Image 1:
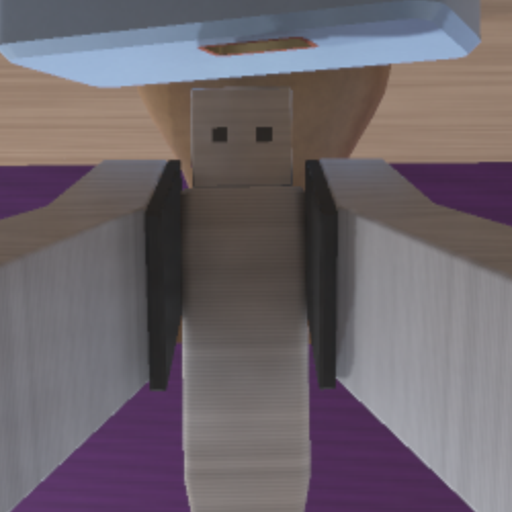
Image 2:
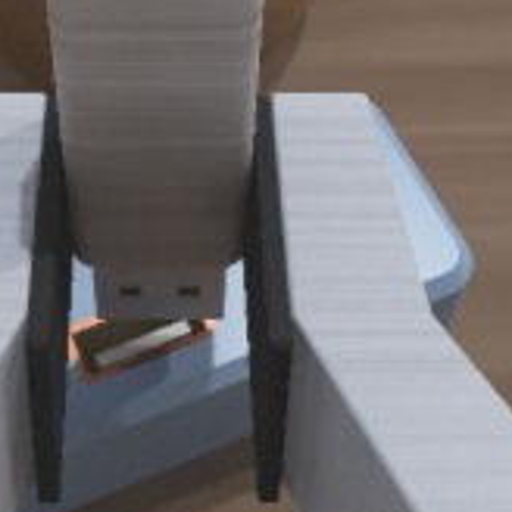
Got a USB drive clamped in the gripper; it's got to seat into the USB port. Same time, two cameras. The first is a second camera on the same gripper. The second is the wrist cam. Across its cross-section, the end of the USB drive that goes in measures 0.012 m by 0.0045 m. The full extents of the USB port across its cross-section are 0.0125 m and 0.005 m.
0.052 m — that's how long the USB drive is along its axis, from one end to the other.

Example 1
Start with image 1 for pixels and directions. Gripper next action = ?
Turn the USB drive 24.0 degrees counterclockwise, as seen from its back end. Move the USB drive 2 mm right and 1 mm towards the camera. Then slide it straight in.
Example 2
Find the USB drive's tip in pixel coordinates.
[241, 89]
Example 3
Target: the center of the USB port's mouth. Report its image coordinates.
[257, 46]
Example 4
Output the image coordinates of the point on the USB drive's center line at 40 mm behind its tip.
[246, 421]
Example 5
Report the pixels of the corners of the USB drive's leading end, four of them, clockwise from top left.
[190, 87], [291, 86], [289, 91], [192, 93]
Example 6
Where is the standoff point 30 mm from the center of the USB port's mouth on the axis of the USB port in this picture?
[259, 295]
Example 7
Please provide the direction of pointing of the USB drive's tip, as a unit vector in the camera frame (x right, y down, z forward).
[-0.02, -1.00, 0.03]
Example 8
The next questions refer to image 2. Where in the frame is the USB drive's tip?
[160, 300]
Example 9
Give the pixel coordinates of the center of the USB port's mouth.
[139, 332]
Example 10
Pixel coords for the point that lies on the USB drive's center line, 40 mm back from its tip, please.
[155, 33]
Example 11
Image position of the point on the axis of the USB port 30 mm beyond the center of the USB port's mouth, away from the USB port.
[135, 163]
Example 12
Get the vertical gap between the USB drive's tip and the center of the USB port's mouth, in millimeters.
5 mm
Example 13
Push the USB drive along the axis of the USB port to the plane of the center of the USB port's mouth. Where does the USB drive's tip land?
[160, 324]
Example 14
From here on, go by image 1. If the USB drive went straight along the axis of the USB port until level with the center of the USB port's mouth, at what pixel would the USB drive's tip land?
[241, 48]
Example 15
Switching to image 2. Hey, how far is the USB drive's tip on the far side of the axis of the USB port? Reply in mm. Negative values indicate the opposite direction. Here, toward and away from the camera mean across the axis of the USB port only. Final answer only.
1
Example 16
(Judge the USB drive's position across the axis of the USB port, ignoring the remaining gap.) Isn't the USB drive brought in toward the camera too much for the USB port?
No
